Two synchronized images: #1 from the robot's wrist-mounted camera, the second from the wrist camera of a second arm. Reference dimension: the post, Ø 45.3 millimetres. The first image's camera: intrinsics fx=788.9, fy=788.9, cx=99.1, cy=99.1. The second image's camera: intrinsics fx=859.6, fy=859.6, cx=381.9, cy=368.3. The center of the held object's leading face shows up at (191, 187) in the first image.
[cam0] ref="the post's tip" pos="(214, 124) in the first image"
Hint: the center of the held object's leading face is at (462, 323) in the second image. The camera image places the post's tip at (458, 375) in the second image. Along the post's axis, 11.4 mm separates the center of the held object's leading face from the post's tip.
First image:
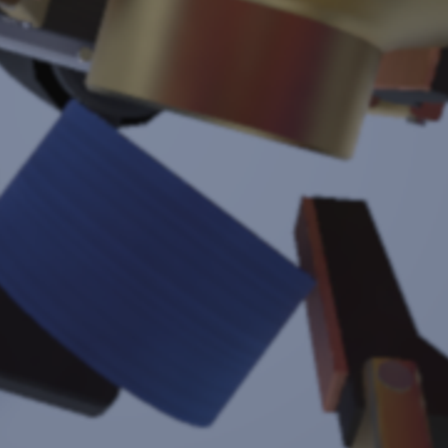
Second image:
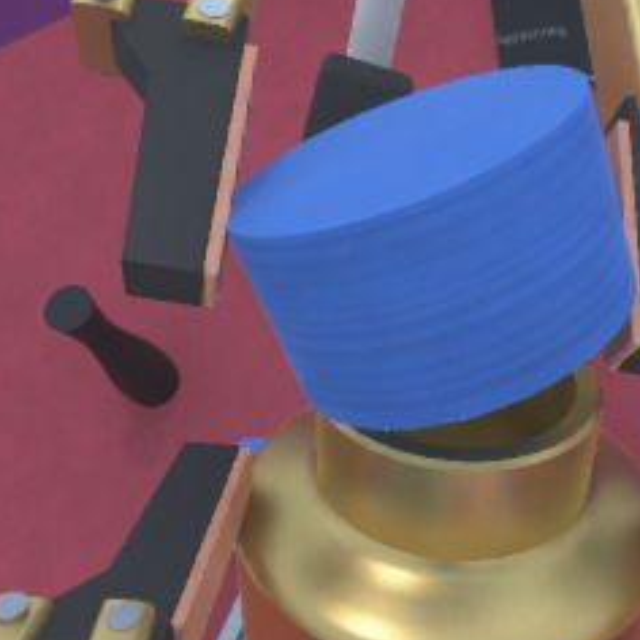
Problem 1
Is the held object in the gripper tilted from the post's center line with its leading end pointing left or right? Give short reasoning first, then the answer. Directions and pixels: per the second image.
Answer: Leading end at (462, 323)
20 mm back along its center line: (417, 200)
If it were straight, that would be at (471, 194)
The difference has a component of 53.8 px left
At about 7.36 px/mm, that's 53.8 / 7.36 = 7.3 mm
Its back end leans asin(7.3 / 20) = 21° that way, so its leading end points right
Final answer: right
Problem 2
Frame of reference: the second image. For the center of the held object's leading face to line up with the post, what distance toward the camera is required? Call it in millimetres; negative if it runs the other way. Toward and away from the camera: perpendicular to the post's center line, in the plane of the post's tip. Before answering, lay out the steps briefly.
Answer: The second image: leading end at (462, 323), post at (458, 375)
The first image: leading end at (191, 187), post at (214, 124)
Let g be the gap along the axis, d the offset away from the second image's camera, and s the offset to the right in the second image
s ≈ 0.0 mm
In the second image it looks 7.8 mm out along the axis: 0.84 g + 0.54 d = 7.8
In the first image it looks 11.4 mm out along the axis: 1.0 g = 11.4
Solving: g = 11.4 mm, d = -3.3 mm
Final answer: -3.3
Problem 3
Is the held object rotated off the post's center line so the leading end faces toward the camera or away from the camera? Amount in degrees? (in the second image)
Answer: 0°
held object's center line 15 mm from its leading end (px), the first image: (138, 257)
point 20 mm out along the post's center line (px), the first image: (182, 239)
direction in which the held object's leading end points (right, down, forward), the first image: [0.60, -0.80, 0.03]
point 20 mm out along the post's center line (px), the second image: (466, 260)
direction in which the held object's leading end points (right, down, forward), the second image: [0.35, 0.81, 0.47]
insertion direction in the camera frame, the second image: [-0.02, 0.84, 0.54]
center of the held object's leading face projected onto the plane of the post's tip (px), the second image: (457, 387)
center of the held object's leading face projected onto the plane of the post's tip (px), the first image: (209, 123)
